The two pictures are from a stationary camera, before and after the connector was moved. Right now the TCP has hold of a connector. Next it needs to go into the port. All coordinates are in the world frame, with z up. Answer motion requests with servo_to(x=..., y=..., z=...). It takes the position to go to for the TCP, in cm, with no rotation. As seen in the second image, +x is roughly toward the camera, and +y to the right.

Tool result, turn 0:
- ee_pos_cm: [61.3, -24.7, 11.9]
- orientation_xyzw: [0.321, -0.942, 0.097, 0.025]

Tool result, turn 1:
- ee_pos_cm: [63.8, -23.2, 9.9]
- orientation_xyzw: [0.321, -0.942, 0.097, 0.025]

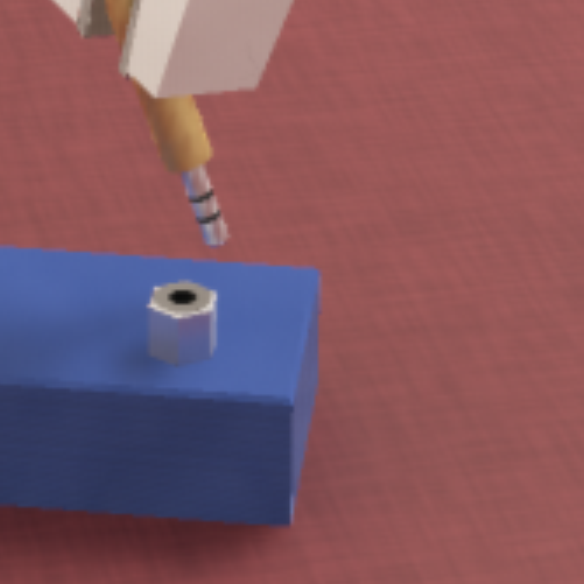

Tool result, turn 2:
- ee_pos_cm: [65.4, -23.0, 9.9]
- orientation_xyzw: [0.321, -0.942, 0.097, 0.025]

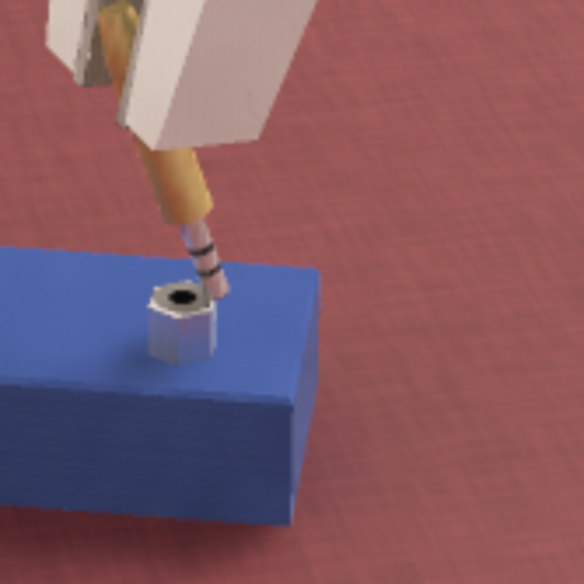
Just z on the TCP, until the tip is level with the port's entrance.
servo_to(x=65.4, y=-23.0, z=9.8)
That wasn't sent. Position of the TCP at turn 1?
[63.8, -23.2, 9.9]
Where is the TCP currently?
[65.4, -23.0, 9.9]
